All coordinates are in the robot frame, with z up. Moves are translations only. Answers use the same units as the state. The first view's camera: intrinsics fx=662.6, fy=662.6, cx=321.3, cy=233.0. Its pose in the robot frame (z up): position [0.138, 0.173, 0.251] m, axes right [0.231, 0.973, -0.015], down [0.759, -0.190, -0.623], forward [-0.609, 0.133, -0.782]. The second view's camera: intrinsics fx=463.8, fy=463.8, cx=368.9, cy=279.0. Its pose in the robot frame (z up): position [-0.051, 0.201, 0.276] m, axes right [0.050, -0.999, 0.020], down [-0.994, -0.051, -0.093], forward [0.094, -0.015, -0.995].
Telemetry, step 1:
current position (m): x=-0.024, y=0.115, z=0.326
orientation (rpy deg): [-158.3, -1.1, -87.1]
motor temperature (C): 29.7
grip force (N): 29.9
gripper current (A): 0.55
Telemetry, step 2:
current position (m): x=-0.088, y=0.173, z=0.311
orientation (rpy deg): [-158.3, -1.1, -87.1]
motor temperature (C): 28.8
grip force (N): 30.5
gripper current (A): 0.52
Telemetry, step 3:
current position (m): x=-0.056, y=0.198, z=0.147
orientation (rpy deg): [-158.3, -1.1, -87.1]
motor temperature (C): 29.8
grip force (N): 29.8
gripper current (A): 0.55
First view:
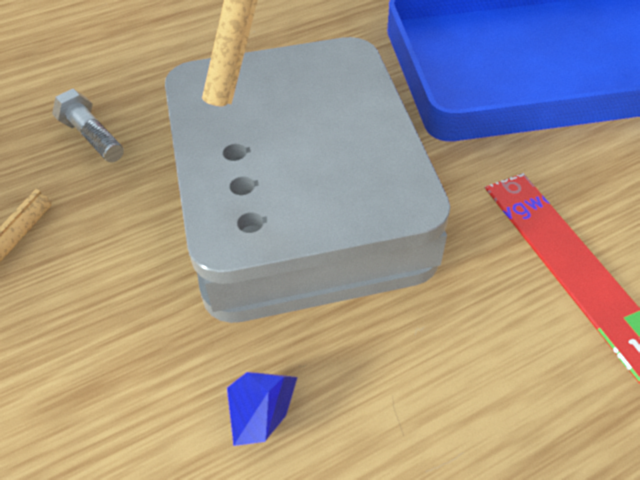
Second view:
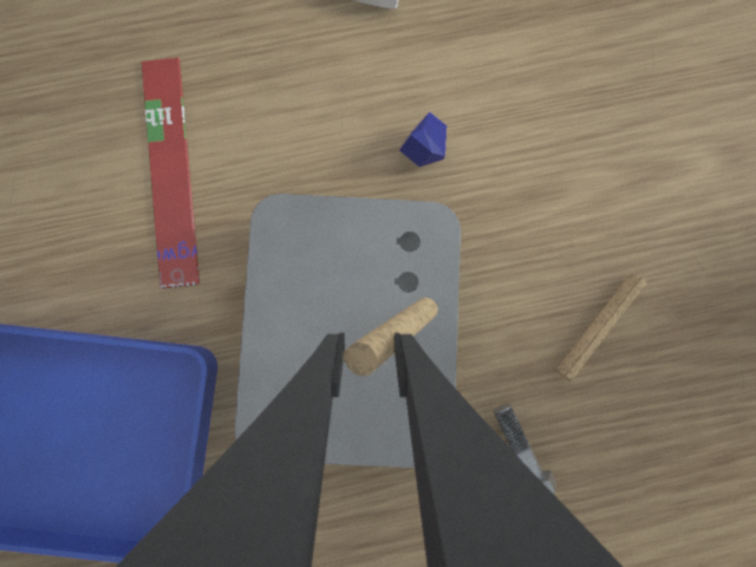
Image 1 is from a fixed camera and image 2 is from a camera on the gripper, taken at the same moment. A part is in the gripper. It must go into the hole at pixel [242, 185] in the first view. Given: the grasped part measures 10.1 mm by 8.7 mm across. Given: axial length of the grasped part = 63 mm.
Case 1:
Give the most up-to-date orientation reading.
[-158.3, -1.1, -87.1]
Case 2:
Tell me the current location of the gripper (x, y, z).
x=-0.056, y=0.198, z=0.147
